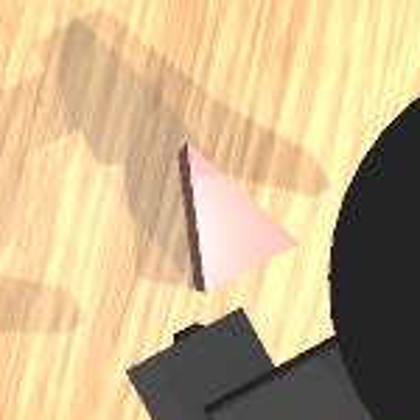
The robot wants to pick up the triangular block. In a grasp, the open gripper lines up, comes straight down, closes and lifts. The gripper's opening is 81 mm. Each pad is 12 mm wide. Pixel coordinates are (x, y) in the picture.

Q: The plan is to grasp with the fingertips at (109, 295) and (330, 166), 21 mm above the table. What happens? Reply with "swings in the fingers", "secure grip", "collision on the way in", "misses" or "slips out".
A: secure grip
